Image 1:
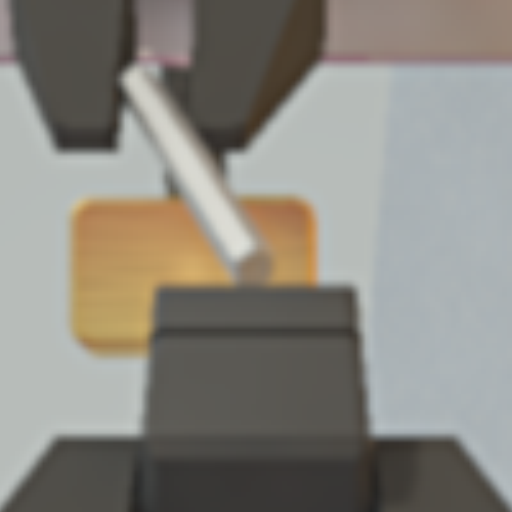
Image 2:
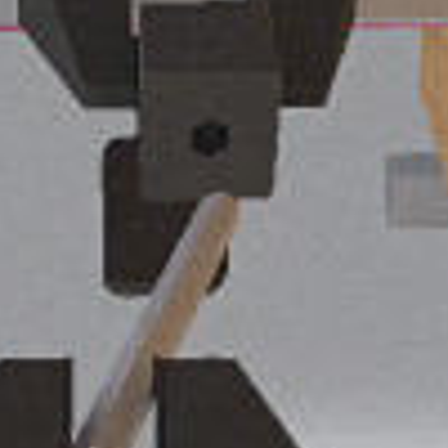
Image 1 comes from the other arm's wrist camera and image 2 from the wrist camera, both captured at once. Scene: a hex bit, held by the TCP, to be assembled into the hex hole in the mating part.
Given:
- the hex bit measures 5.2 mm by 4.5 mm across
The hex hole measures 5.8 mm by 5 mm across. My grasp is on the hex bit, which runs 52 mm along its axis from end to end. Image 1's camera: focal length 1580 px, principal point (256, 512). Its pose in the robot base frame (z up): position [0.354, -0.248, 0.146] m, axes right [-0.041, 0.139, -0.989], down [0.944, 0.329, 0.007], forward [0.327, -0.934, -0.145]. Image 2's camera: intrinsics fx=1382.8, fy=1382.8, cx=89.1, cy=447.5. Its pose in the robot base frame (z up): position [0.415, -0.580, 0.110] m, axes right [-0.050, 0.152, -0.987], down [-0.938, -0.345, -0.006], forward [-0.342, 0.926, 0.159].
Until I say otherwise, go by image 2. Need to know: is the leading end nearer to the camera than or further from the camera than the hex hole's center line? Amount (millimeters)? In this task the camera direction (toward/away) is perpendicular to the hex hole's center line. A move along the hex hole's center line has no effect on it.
3.3 mm nearer
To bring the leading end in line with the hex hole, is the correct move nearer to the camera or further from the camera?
Further
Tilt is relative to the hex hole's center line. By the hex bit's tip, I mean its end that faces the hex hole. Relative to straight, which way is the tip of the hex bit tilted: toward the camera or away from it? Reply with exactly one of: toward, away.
away
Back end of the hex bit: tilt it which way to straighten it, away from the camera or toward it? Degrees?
Away from the camera, 5°
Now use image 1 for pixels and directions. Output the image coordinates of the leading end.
(255, 269)
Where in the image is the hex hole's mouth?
(255, 372)
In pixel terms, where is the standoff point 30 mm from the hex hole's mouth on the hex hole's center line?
(255, 213)
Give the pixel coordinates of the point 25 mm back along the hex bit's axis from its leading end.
(192, 170)
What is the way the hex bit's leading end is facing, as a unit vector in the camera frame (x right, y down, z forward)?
[0.30, 0.58, -0.75]
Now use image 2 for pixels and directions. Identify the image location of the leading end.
(221, 208)
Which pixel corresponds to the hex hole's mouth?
(210, 137)
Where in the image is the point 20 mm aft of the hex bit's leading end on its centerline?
(178, 294)
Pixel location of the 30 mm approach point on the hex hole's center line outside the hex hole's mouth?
(224, 259)
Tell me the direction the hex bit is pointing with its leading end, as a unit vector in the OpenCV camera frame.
[0.31, -0.60, 0.74]
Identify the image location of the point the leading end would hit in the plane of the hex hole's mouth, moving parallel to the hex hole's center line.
(210, 115)
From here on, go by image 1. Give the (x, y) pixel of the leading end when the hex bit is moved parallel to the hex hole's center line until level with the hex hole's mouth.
(254, 401)
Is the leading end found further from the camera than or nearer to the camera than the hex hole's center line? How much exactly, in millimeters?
3.3 mm further
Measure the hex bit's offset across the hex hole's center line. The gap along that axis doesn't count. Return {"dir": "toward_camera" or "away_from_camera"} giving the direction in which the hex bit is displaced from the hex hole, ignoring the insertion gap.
{"dir": "away_from_camera"}
